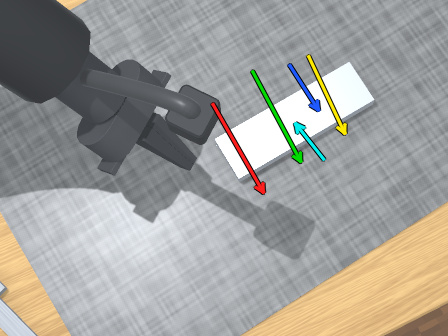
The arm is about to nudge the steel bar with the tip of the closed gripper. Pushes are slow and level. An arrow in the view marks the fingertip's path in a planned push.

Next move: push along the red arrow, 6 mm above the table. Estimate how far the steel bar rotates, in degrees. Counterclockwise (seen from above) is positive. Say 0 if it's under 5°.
40
